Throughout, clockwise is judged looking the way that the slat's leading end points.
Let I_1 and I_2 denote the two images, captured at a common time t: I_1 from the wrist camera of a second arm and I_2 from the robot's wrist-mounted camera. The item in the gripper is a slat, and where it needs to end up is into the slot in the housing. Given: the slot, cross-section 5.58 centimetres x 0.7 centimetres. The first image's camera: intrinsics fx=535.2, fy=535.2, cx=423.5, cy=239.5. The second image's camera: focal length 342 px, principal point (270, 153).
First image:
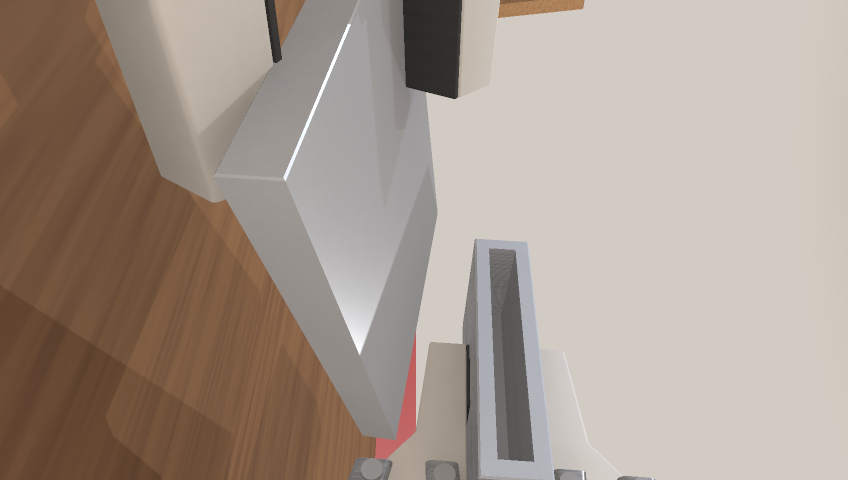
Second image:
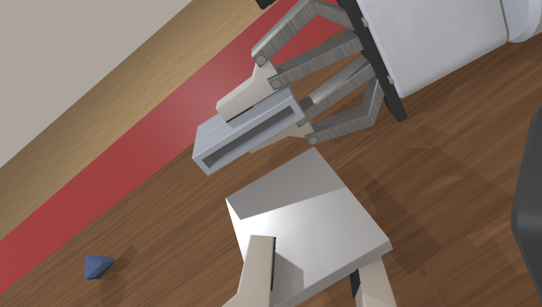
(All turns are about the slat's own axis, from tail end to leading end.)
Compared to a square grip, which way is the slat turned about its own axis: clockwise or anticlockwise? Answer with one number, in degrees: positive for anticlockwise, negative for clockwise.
29
